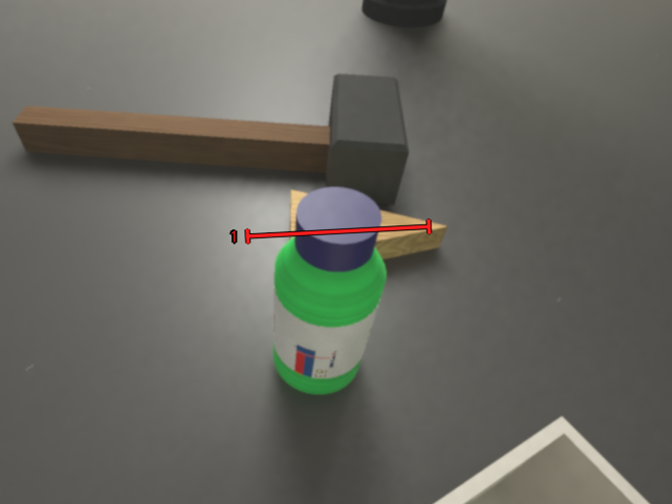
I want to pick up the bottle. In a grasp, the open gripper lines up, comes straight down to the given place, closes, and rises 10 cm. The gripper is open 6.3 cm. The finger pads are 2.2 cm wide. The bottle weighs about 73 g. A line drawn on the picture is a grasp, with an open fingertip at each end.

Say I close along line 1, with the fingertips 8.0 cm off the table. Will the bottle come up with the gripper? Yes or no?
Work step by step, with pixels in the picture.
Open fingertips: [247, 236] and [428, 226]
Way in: clear.
The fingers overlap it by 0.8 cm from their tips.
Width at the pads: 2.7 cm
Once gripped, the pads press on it head-on.
Weight: about 73 g
Center of mass: [324, 305], 0.0 cm horizontally from the middle of where it's gripped
The pads can hold that.
Answer: Yes
